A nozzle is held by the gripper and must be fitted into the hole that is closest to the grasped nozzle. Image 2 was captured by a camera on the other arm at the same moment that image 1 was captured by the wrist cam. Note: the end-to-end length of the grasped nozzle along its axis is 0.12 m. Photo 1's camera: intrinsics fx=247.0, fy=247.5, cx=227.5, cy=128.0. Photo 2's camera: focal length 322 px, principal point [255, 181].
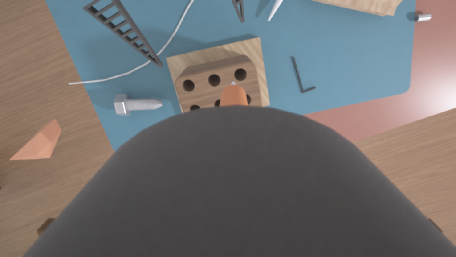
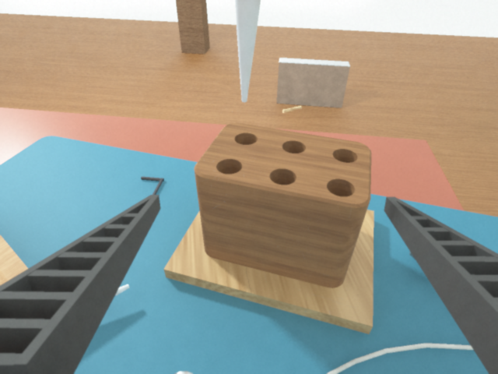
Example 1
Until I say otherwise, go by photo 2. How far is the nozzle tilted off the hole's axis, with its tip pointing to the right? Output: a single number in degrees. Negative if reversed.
-2

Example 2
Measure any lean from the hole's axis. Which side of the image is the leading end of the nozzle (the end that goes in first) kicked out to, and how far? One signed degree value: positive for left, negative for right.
2°

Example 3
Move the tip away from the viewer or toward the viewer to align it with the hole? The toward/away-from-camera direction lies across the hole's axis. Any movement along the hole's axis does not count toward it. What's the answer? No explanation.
Away

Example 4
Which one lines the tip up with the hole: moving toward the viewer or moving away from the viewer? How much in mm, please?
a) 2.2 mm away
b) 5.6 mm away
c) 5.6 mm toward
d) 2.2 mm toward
b

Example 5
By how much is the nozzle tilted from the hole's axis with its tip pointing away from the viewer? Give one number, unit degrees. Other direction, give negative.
1

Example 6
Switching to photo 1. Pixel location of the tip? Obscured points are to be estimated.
[233, 82]

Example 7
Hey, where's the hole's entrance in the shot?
[240, 74]

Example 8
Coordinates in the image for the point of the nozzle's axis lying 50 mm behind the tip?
[233, 96]

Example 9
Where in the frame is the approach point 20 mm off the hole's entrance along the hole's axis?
[241, 78]

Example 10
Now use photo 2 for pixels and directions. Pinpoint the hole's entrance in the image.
[229, 166]

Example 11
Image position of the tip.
[244, 101]

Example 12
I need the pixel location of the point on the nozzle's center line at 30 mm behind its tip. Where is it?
[246, 35]

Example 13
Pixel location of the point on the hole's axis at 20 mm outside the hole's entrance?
[228, 136]

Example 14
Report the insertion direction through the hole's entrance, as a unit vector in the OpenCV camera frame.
[-0.02, 0.78, 0.63]

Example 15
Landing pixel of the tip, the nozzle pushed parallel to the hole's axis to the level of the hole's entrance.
[244, 171]

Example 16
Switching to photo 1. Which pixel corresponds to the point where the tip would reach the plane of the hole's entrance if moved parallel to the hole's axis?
[231, 74]
